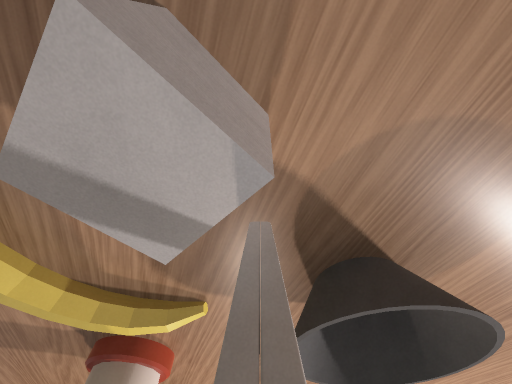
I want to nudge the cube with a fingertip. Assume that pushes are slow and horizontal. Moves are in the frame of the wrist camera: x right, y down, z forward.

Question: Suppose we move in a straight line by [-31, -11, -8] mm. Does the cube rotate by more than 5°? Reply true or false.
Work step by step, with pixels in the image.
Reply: The push goes from [260, 228] to [178, 201].
In the image, it goes mostly left.
The center of mass is at [166, 137]. Projected to the push's height, it's at [155, 150].
The push's line passes below the center of mass.
Pushing left, below the center of mass, turns it clockwise.
Answer: true

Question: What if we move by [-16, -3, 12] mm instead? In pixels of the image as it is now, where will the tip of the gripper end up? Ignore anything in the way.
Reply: [225, 217]

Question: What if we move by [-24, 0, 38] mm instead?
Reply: [217, 217]

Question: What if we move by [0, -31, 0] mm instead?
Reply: [260, 151]

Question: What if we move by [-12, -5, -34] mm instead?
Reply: [215, 228]

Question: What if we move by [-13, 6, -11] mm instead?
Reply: [224, 250]

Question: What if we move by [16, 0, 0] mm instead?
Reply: [298, 228]

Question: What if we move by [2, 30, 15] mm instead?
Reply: [263, 286]
